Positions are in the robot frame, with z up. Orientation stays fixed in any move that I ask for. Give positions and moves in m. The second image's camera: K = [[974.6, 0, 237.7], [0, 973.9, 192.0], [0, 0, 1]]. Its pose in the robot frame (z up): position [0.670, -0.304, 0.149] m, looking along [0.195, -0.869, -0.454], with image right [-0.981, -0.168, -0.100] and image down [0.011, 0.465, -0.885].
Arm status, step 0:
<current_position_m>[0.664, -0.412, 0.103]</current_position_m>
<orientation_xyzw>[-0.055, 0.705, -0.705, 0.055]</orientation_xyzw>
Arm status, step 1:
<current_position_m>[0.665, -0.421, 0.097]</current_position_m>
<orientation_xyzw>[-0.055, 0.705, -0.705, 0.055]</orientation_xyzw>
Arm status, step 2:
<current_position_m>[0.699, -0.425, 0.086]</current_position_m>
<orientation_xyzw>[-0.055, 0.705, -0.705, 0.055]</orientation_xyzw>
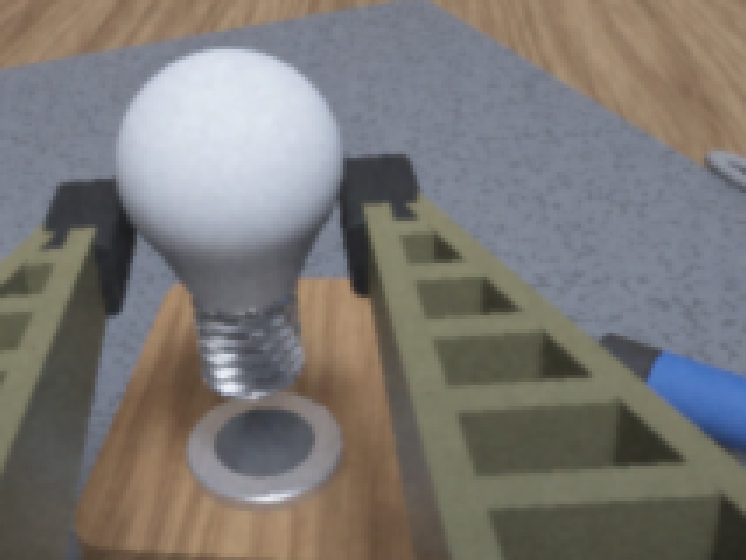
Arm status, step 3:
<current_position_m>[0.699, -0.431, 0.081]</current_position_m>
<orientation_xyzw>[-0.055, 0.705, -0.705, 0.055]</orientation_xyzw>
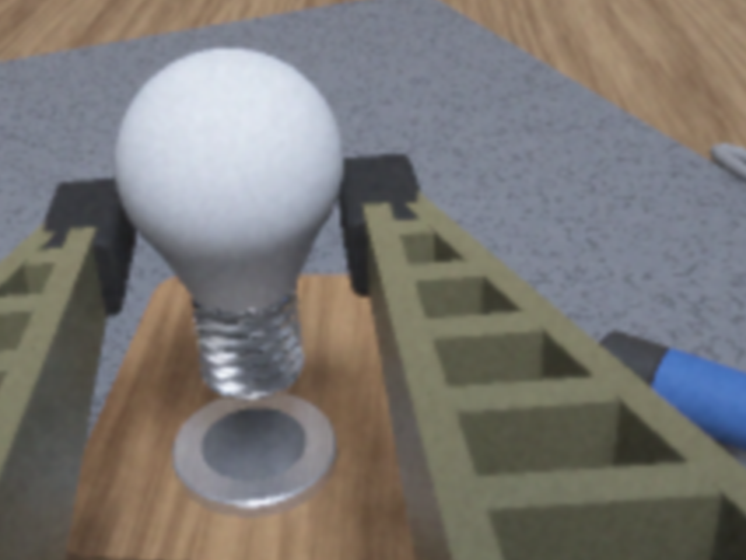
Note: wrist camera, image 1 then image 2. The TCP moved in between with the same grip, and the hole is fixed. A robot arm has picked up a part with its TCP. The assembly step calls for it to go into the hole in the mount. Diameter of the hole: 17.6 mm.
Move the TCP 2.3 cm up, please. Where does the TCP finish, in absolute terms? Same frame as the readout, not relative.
[0.699, -0.431, 0.104]
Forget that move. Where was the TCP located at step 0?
[0.664, -0.412, 0.103]
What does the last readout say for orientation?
[-0.055, 0.705, -0.705, 0.055]
